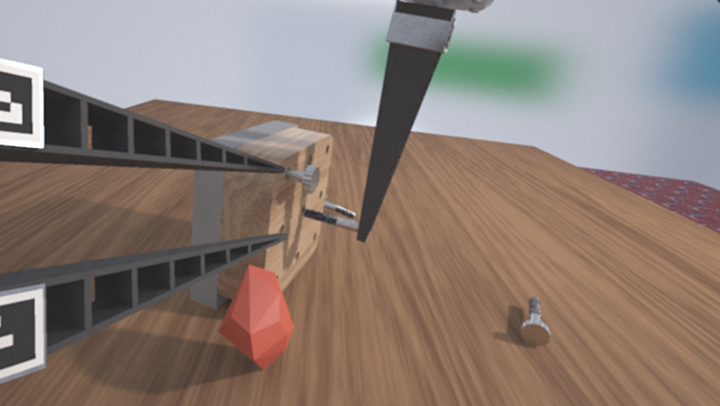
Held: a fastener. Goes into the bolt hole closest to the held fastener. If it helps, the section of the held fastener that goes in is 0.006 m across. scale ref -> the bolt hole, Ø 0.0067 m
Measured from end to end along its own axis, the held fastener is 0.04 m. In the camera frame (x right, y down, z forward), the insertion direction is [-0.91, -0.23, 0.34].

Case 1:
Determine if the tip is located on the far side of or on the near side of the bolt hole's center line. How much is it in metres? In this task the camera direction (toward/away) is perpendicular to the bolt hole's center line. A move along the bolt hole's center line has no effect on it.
near side, 0.0016 m
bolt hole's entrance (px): x=303, y=210
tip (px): x=305, y=212
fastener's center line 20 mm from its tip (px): x=336, y=221
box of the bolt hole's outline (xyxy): [301, 205, 305, 215]
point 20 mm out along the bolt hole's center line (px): x=334, y=219
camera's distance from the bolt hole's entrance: 24.4 cm
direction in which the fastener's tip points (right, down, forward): [-0.91, -0.24, 0.34]
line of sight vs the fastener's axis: 74°
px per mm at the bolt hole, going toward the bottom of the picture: 1.6
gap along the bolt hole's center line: 0.0019 m
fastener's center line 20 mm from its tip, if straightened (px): x=336, y=220
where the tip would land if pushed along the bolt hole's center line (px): x=302, y=211
